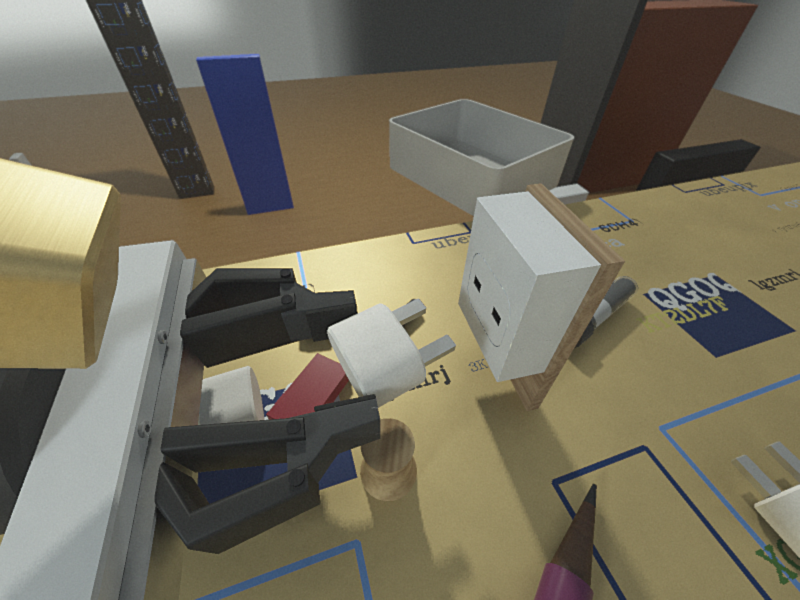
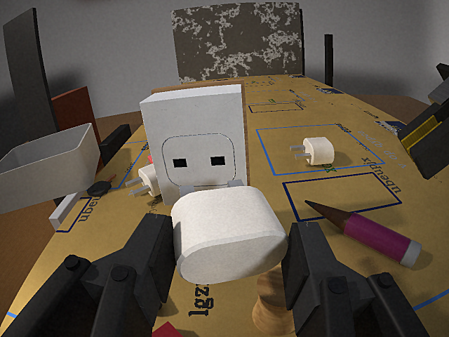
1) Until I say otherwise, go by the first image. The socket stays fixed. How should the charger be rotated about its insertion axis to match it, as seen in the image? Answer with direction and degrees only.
counterclockwise 7 degrees
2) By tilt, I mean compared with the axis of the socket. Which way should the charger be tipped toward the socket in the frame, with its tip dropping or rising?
dropping
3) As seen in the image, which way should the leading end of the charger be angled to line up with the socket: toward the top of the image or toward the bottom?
bottom
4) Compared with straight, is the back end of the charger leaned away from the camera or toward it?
Toward the camera
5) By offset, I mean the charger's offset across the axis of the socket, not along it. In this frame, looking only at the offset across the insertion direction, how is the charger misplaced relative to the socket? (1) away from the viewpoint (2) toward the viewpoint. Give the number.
2
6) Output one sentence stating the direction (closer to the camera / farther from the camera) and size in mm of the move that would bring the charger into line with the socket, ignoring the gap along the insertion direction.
Move it 8 mm farther from the camera.
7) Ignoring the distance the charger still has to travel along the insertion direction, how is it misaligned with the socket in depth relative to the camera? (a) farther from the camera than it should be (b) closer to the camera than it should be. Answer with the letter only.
b
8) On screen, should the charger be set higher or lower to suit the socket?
higher
